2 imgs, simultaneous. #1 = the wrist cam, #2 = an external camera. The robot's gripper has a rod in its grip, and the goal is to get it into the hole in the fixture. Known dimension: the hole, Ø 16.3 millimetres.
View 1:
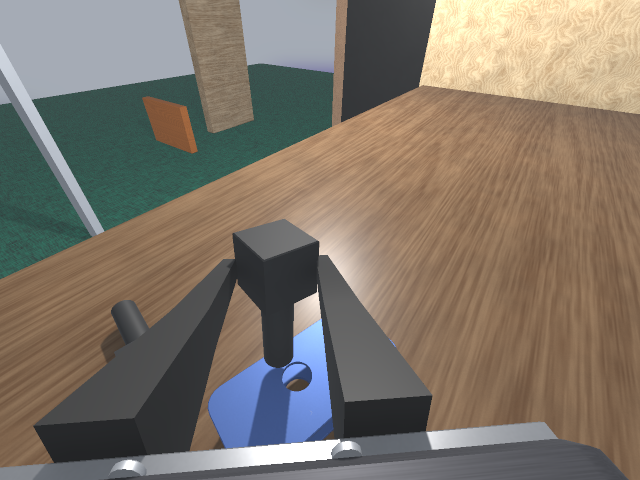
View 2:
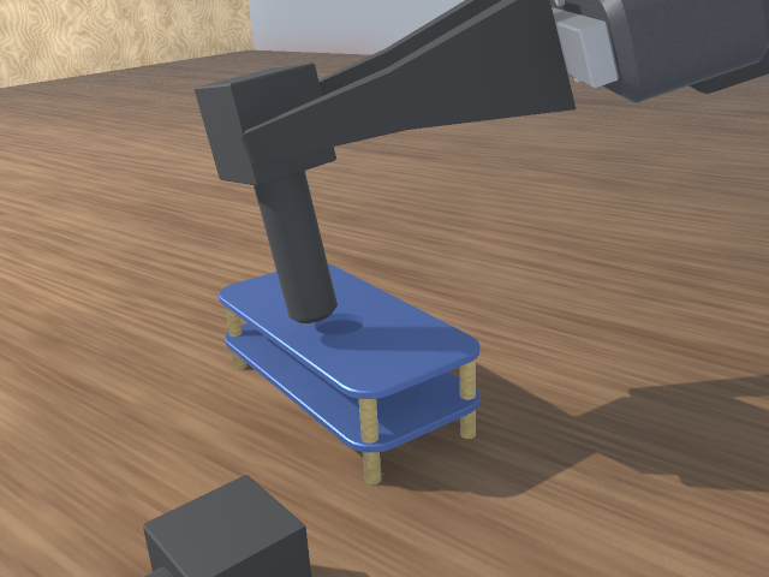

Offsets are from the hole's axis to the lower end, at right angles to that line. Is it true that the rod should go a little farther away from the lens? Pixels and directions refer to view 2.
Yes
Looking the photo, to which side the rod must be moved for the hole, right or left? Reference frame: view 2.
Right
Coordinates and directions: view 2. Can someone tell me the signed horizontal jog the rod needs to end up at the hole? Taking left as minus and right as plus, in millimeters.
+7.6 mm
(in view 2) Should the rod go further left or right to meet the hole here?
right
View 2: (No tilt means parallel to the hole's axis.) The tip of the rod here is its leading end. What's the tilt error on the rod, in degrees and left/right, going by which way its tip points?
9° right
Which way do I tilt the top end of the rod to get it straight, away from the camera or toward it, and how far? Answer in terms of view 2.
Toward the camera, 4 degrees
